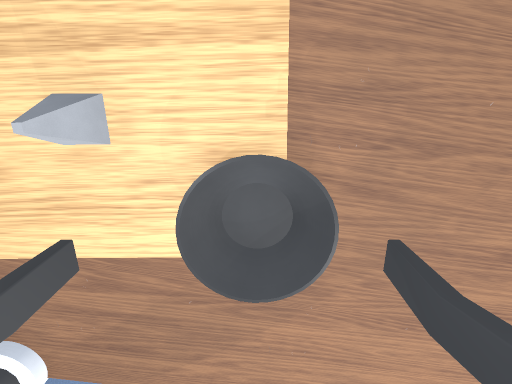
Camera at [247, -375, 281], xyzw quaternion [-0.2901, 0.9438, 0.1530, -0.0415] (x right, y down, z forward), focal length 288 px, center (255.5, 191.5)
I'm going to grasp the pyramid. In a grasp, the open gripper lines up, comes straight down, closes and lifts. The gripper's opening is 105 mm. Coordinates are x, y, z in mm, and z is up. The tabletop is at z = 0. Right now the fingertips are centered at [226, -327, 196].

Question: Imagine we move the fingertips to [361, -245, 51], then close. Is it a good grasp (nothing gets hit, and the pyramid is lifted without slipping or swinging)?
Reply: No.
